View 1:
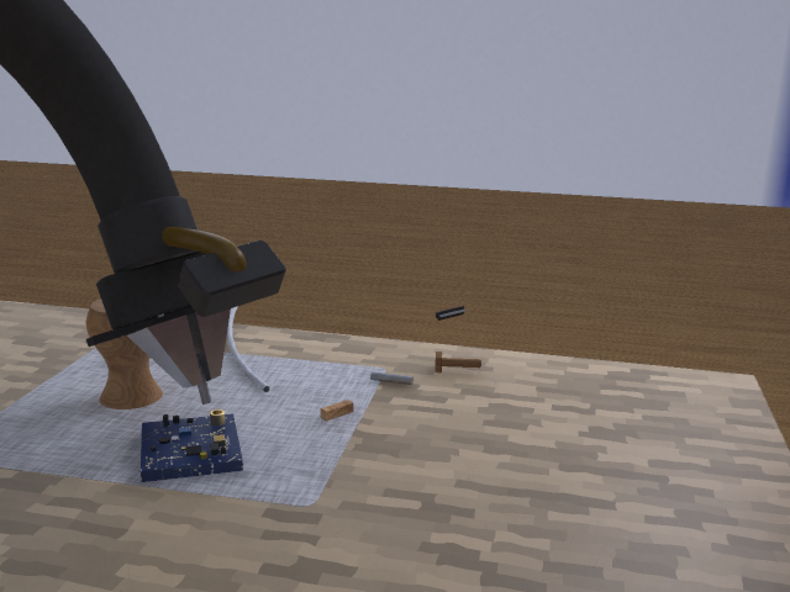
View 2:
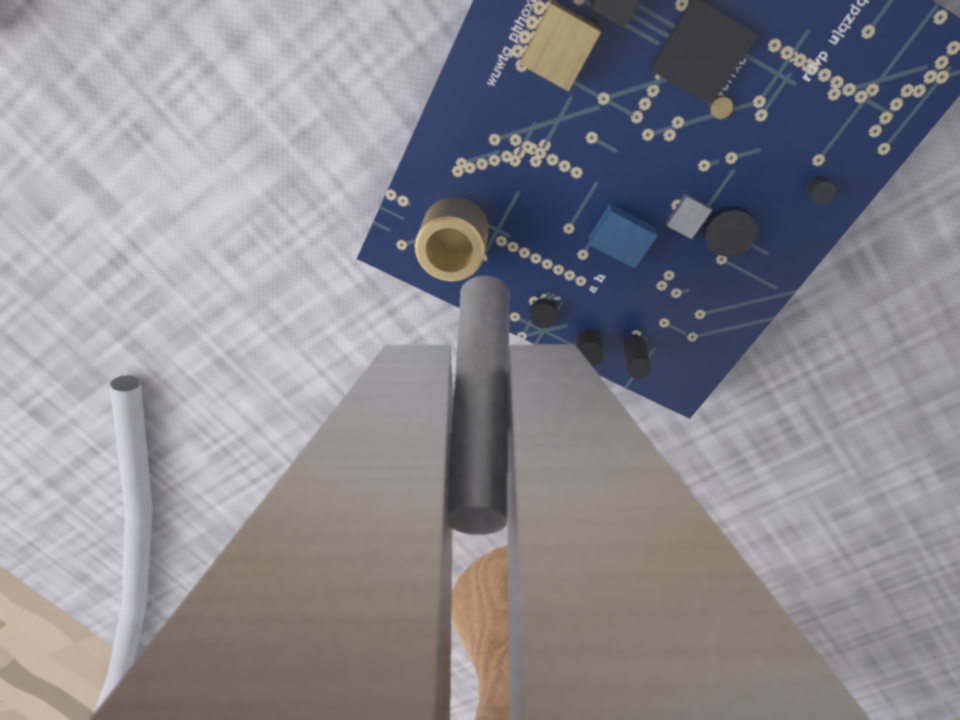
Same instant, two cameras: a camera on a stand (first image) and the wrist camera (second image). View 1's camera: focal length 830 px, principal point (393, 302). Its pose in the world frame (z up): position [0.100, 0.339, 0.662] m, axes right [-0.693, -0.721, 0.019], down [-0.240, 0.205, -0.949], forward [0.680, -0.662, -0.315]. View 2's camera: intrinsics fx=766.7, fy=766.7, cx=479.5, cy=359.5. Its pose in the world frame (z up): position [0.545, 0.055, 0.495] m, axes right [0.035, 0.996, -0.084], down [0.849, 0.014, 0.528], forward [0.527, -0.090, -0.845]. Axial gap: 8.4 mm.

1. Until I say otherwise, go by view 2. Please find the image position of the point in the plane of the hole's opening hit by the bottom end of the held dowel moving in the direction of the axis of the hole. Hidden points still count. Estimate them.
(489, 269)

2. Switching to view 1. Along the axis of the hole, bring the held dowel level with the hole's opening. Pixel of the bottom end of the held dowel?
(207, 413)

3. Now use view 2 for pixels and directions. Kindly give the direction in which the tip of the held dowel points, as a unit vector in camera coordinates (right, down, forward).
[0.03, -0.78, 0.62]

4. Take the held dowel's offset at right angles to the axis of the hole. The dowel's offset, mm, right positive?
7 mm

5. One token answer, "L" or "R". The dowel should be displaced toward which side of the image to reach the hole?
L

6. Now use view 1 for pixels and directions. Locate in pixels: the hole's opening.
(217, 412)

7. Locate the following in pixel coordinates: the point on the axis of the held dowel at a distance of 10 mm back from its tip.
(203, 390)

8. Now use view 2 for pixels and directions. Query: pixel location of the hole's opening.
(449, 250)

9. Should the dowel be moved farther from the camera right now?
No

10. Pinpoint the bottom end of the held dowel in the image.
(485, 293)

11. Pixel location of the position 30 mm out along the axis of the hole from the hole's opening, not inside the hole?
(420, 350)

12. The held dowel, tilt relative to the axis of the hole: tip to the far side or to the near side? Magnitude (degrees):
Near side, 18 degrees

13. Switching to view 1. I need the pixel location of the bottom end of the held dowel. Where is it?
(207, 402)

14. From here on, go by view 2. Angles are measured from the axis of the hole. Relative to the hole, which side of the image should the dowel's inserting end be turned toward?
Right

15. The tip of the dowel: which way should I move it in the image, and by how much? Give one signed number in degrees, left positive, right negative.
-7°

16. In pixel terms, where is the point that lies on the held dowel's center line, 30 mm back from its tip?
(478, 470)
